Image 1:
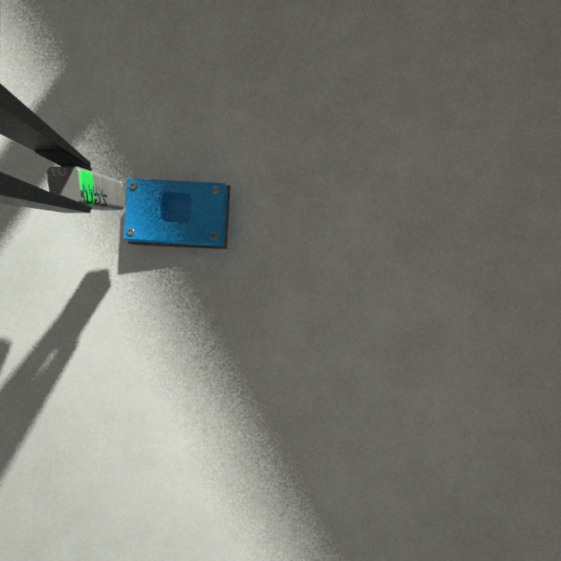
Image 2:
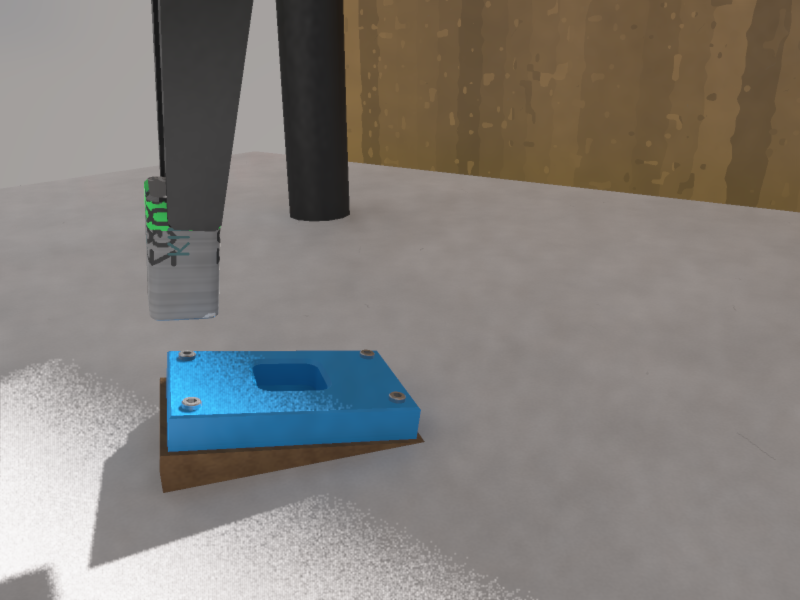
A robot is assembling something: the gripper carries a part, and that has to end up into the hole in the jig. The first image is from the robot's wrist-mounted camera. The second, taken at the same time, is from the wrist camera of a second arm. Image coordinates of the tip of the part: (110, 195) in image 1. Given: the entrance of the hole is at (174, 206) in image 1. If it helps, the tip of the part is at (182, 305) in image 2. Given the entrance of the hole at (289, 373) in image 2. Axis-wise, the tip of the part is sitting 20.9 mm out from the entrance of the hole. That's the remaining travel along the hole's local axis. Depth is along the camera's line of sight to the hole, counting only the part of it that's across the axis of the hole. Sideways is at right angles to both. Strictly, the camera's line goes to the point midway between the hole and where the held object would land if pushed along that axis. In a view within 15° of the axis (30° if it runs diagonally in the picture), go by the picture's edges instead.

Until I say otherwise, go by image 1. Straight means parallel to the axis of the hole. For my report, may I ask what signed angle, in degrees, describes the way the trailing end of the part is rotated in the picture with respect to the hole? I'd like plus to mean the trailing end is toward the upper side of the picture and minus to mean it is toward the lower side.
-9.0°
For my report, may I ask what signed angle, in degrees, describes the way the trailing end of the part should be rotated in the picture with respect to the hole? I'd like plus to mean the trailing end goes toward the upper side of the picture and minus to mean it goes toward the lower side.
+9.0°
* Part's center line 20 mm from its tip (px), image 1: (85, 189)
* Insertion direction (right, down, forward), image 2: [-0.13, 0.95, 0.30]
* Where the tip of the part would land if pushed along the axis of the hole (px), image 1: (129, 205)
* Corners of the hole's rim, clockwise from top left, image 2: (250, 360), (316, 359), (330, 388), (259, 389)
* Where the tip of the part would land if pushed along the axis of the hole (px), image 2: (180, 376)
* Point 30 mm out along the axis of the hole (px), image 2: (298, 277)
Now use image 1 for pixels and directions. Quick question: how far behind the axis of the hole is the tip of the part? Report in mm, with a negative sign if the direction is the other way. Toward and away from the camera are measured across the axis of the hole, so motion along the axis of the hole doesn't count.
27
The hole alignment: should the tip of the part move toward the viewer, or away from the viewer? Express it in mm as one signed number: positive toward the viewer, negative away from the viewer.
27
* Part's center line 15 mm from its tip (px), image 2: (182, 255)
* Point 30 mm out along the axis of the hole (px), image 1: (154, 192)
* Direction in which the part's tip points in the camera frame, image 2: [-0.14, 0.89, 0.44]
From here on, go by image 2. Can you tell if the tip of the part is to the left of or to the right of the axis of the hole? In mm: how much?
Left, 31 mm
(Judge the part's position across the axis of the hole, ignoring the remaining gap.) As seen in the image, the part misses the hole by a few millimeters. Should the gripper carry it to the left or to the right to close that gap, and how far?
To the right, 31 mm
